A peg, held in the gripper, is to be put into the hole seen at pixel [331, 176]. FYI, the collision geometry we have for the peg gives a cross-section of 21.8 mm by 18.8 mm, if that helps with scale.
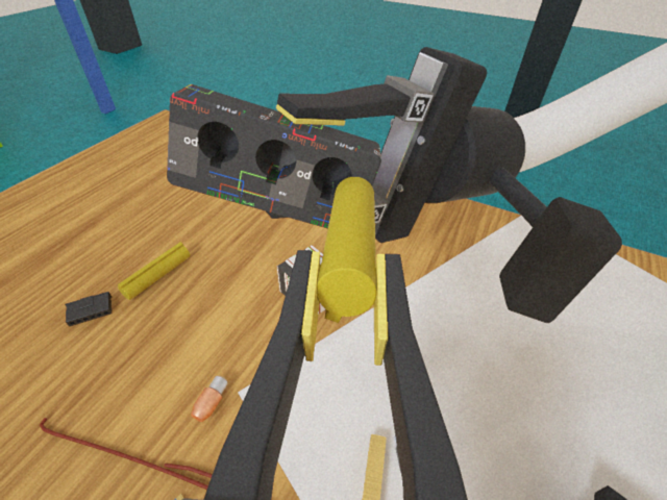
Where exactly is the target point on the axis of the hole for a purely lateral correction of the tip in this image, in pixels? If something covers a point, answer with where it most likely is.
(331, 178)
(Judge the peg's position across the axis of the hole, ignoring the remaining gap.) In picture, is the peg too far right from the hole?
Yes
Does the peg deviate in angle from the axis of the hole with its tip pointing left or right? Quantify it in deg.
1.4 degrees right
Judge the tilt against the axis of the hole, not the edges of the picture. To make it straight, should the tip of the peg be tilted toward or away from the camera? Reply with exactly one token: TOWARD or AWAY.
TOWARD
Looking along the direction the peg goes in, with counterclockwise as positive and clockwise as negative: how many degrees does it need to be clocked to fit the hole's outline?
5.1°
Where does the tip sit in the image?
(354, 195)
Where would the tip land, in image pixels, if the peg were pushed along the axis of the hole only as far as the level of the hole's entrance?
(354, 193)
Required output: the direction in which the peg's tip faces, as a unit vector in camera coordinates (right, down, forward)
[0.08, -0.51, 0.85]
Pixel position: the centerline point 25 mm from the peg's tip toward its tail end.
(352, 217)
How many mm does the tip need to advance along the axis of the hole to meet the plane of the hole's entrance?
2 mm
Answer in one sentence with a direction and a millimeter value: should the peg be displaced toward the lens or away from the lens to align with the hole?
It should be displaced 8 mm toward the lens.
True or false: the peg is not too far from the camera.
False
